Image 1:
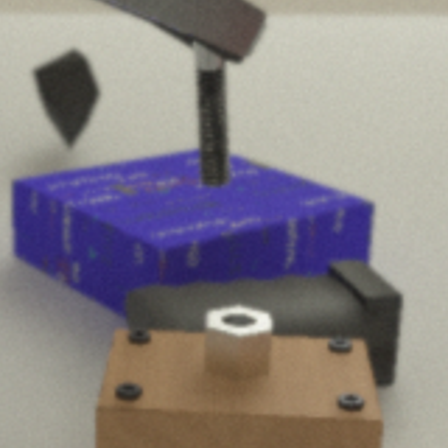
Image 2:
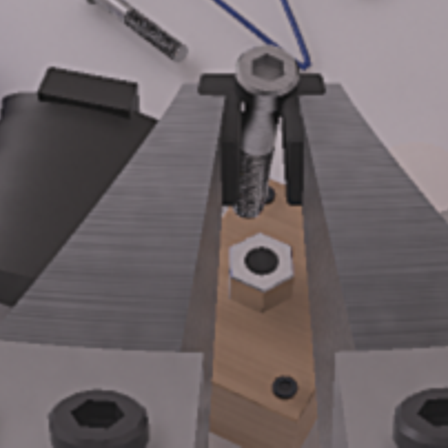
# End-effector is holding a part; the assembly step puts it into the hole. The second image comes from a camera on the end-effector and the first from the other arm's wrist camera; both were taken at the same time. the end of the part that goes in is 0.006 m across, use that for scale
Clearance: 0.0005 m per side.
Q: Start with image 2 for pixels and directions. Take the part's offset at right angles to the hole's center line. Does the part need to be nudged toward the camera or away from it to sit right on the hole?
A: Away from it
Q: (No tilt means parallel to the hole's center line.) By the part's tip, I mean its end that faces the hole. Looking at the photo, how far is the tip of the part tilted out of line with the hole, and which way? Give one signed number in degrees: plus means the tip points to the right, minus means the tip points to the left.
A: -3°
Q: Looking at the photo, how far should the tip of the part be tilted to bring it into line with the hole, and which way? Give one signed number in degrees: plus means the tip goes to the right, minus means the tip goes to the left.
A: 3°
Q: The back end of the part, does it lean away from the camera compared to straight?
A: No
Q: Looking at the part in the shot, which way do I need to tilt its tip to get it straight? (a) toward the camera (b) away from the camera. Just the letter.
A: a
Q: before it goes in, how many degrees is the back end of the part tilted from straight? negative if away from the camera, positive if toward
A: +6°
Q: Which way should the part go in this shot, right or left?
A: It should go right.
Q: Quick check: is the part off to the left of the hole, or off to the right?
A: It's off to the left.
